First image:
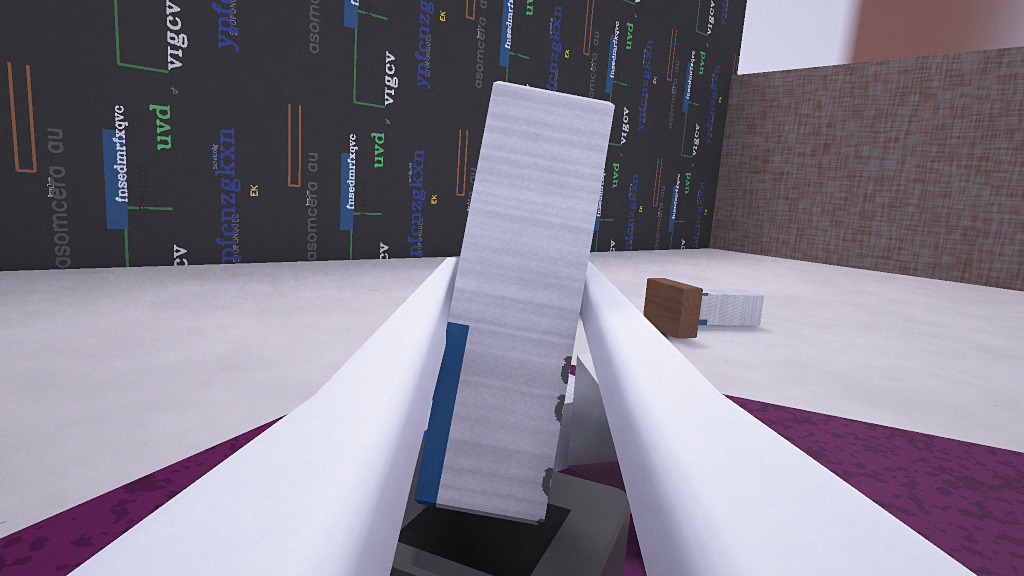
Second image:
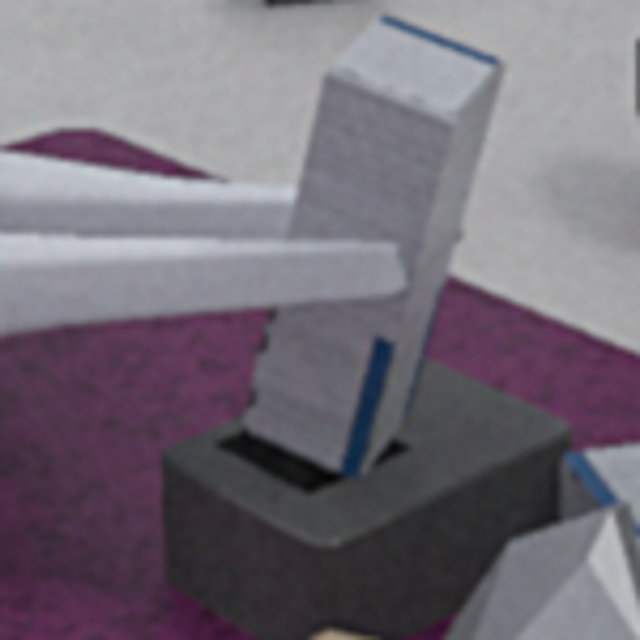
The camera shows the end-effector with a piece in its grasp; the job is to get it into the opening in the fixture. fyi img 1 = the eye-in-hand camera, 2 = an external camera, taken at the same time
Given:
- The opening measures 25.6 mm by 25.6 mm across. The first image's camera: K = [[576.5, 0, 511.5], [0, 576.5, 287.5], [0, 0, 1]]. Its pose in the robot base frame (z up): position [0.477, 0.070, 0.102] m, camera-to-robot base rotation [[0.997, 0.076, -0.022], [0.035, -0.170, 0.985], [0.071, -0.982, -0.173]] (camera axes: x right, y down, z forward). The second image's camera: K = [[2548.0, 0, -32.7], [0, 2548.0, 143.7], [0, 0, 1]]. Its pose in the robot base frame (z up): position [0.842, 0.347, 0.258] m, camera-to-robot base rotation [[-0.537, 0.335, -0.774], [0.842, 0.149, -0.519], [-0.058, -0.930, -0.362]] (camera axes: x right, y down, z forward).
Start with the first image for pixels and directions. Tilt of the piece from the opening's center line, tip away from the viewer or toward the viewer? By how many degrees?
Toward, 15 degrees

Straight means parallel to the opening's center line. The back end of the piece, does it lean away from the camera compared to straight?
Yes

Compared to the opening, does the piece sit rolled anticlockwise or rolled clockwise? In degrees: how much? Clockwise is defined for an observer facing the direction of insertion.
Anticlockwise, 23 degrees

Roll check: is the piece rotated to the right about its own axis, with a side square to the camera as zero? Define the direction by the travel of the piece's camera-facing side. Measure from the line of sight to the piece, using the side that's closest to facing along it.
Yes

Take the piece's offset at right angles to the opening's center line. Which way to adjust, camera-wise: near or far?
Near.

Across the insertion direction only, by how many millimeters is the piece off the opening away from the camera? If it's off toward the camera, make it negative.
+1.9 mm

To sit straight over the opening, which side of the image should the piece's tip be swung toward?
Right

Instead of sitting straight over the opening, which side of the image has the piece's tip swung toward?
Left
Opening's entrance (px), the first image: [486, 523]
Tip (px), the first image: [479, 497]
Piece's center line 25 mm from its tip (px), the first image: [503, 368]
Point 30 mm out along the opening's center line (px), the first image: [497, 371]
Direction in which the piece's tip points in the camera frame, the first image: [-0.18, 0.98, -0.10]
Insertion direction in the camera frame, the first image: [-0.07, 0.98, 0.17]
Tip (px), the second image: [325, 423]
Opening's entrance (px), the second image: [312, 446]
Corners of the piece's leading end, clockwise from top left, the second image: [297, 370], [401, 417], [355, 479], [248, 430]
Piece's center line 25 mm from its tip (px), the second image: [353, 314]
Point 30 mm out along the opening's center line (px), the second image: [310, 294]
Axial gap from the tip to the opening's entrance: 4.1 mm
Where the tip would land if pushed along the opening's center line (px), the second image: [325, 443]
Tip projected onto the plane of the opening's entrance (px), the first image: [478, 517]

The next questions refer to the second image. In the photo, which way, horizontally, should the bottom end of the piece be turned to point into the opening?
Right

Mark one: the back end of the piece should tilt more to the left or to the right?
left

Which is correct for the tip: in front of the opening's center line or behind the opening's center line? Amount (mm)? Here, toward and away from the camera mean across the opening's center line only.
Behind, 0.8 mm

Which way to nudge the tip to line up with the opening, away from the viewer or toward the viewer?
Toward

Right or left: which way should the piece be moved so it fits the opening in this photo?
left

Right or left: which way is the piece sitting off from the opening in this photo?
right
